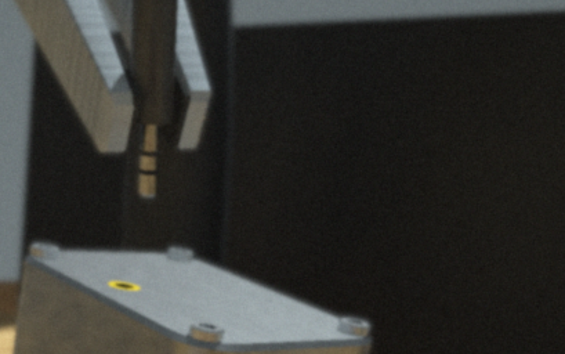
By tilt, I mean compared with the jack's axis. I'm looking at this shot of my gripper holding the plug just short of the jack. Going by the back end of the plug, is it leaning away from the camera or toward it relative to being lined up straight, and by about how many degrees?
Toward the camera, 9°
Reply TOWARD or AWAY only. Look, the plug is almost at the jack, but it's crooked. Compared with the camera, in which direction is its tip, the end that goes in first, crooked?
AWAY
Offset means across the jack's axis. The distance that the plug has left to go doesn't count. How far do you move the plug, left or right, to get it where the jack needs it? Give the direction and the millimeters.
1.8 mm left
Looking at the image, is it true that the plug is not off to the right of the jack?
No
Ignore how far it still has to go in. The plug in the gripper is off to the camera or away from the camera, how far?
To the camera, 5.3 mm.
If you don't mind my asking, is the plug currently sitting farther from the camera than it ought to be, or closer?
closer
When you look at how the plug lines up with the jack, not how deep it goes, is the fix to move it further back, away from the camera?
Yes
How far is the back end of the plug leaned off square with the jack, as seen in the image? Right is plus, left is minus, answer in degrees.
-7°
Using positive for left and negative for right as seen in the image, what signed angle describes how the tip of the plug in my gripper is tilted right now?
-7°
